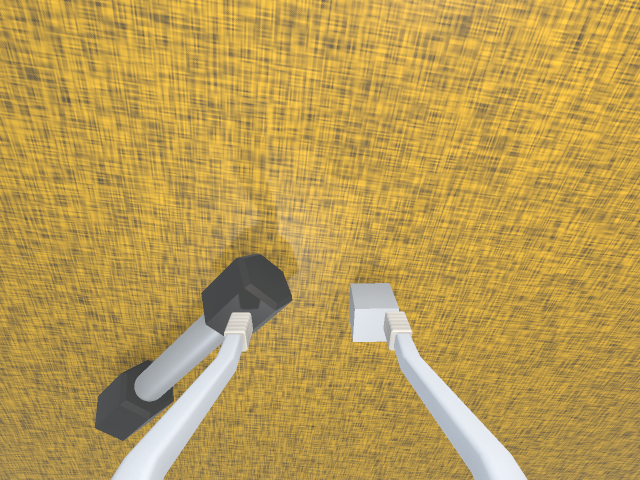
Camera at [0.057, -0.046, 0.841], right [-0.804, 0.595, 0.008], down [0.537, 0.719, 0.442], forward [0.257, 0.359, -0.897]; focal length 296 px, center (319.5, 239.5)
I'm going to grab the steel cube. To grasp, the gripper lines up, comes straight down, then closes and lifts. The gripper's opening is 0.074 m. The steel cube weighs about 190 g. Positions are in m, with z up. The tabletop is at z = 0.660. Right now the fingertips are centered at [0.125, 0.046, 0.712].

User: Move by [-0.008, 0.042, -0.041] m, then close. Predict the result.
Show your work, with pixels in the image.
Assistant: Open fingertips: [310, 312] and [412, 312]
Their height above the table: 0.011 m
Way in: clear.
The fingers overlap it by 0.017 m from their tips.
Width at the pads: 0.028 m
Once gripped, the pads press on it head-on.
Weight: about 190 g
Center of mass: [371, 311], 0.003 m horizontally from the middle of where it's gripped
The pads can hold that.
Answer: It's held firmly, and lifts cleanly.

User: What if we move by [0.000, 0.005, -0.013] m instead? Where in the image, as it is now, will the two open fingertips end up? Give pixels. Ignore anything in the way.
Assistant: [261, 311] and [383, 311]

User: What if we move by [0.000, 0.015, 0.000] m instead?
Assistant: [269, 337] and [397, 336]
